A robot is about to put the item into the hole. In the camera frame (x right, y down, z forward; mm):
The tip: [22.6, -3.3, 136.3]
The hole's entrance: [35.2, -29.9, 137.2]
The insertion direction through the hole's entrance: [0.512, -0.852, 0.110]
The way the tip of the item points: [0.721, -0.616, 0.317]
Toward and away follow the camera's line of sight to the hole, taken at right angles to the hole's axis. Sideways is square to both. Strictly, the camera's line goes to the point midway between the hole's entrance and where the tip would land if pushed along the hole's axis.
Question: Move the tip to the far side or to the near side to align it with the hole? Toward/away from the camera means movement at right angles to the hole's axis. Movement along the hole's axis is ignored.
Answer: near side

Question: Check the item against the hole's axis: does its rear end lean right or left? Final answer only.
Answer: left

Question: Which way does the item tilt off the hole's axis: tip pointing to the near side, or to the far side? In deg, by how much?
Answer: far side, 15°

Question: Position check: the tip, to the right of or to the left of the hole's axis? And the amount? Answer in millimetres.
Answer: right, 3 mm
